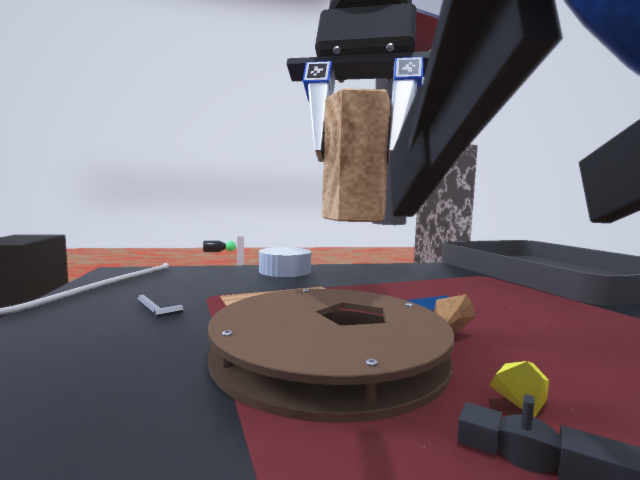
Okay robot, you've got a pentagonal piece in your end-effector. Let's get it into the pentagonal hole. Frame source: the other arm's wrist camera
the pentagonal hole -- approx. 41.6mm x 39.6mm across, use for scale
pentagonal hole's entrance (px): [353, 313]
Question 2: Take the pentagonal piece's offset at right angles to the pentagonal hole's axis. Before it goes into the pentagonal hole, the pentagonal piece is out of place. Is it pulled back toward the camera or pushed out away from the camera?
Pushed out
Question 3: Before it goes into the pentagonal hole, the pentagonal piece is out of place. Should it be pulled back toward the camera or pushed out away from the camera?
Pulled back
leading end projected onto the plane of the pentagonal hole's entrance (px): [352, 301]
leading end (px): [355, 219]
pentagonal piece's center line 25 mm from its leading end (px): [356, 178]
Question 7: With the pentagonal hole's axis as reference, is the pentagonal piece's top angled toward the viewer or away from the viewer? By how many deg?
0 deg
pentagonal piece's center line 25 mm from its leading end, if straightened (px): [356, 178]
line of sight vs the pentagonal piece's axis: 86 deg
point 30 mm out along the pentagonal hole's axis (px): [355, 261]
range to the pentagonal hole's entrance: 21.7 cm
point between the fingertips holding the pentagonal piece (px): [354, 157]
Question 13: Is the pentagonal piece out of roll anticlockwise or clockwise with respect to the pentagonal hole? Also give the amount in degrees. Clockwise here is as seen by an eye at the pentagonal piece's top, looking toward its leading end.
clockwise, 9 deg
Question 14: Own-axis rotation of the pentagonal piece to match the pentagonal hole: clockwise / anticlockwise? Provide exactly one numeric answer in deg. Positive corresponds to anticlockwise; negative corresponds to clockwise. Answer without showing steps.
9
